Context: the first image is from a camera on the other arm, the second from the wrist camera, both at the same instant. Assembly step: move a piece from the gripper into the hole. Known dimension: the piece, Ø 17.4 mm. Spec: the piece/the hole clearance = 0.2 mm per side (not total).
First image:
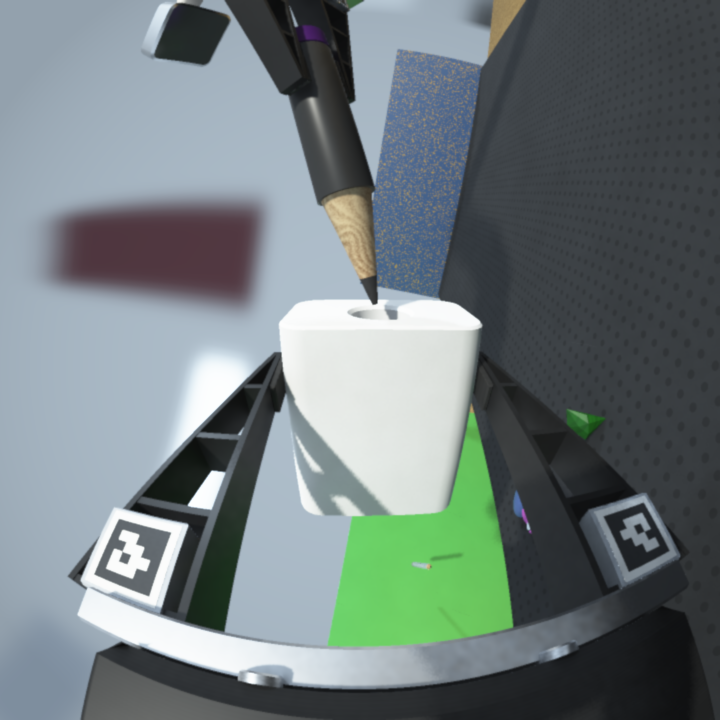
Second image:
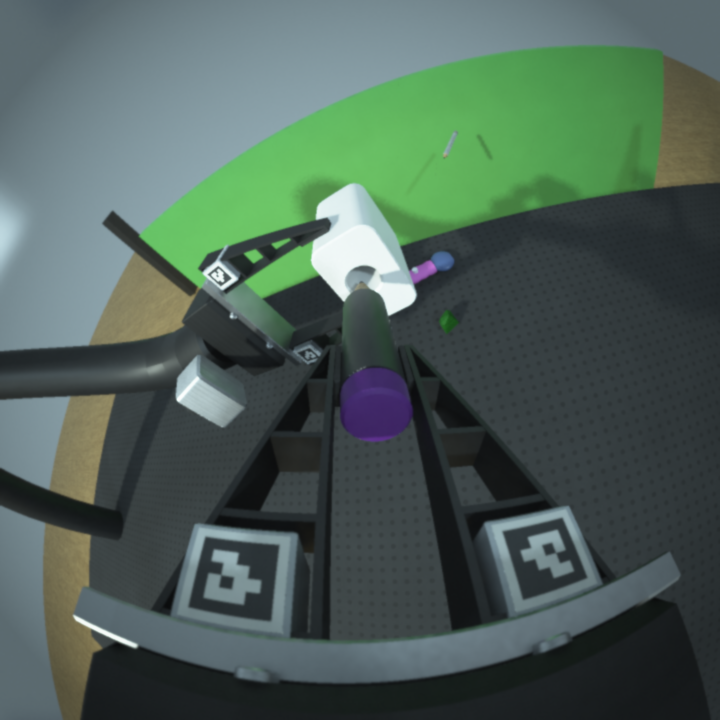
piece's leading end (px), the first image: (375, 304)
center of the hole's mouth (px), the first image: (380, 311)
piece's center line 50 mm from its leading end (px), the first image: (332, 147)
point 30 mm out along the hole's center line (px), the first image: (381, 209)
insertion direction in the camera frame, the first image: [0.00, 0.92, 0.38]
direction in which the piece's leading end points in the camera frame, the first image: [0.25, 0.93, 0.26]
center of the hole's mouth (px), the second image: (364, 281)
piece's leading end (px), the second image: (361, 282)
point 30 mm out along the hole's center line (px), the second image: (369, 319)
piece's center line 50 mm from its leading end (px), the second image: (366, 326)
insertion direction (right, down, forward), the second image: [-0.07, -0.75, 0.65]
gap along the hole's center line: 2 mm
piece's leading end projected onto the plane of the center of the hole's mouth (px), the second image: (361, 279)
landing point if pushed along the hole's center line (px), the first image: (375, 312)
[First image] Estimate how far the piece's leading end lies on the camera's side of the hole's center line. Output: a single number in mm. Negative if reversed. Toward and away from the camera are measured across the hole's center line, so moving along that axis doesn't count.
1
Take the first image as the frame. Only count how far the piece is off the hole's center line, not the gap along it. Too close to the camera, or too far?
Too close.
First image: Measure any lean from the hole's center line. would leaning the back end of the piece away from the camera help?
no
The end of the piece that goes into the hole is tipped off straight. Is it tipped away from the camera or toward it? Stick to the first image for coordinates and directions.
toward
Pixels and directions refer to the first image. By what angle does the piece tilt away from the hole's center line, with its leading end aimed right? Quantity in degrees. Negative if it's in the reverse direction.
15
